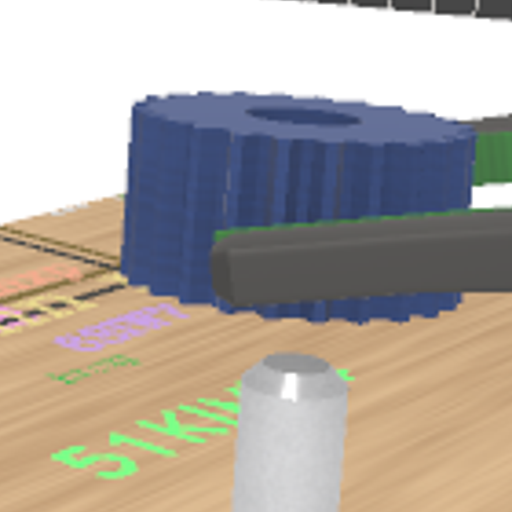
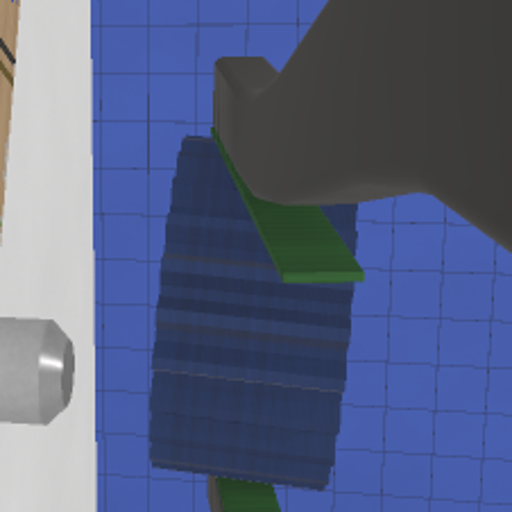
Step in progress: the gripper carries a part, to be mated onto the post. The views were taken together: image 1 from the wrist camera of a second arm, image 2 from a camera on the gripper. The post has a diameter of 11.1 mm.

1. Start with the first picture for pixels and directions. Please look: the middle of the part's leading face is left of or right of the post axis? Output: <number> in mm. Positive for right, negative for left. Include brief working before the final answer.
Leading end at (290, 283), post at (296, 363)
Gap along the axis ≈ 10.8 mm
Pushed straight on, it lands at (282, 388)
Its miss has a component of 12.2 px left
Scale that way ≈ 9.95 px/mm
Offset = 12.2 / 9.95 = 1.2 mm
Answer: -1.2
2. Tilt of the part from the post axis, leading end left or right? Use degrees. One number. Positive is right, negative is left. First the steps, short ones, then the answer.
Leading end at (290, 283)
10 mm back along its center line: (298, 183)
If it were straight, that would be at (297, 184)
The difference has a component of 0.3 px right
At about 10.27 px/mm, that's 0.3 / 10.27 = 0.0 mm
Its tail end leans asin(0.0 / 10) = 0° that way
Answer: 0
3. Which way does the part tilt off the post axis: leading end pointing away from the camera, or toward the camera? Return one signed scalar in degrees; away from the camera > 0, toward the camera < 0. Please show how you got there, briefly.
Leading end at (290, 283)
10 mm back along its center line: (298, 183)
If it were straight, that would be at (297, 184)
The difference has a component of 1.7 px away from the camera
At about 2.37 px/mm, that's 1.7 / 2.37 = 0.7 mm
Its tail end leans asin(0.7 / 10) = 4° that way, so its leading end points toward the camera
Answer: -4
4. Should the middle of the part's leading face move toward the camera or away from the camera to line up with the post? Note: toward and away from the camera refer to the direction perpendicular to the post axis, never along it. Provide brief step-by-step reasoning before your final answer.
The first picture: leading end at (290, 283), post at (296, 363)
The second picture: leading end at (170, 299), post at (68, 373)
Let g be the gap along the axis, d the offset away from the first picture's camera, and s the offset to the right in the first picture
s ≈ -1.2 mm
In the first picture it looks 7.7 mm out along the axis: 0.95 g + 0.3 d = 7.7
In the second picture it looks -8.0 mm across the axis (down is positive): 0.88 d + 0.48 s = -8.0
Solving: g = 10.8 mm, d = -8.4 mm
Answer: Away
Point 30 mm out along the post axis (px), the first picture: (318, 77)
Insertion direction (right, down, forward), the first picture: [-0.06, 0.98, 0.17]
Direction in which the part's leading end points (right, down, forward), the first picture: [-0.07, 0.99, 0.10]
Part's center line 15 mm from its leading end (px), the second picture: (320, 315)
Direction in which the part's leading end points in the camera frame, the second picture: [-0.98, -0.09, 0.17]
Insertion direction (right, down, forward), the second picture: [-0.98, -0.02, 0.19]
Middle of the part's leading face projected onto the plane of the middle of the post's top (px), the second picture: (67, 294)
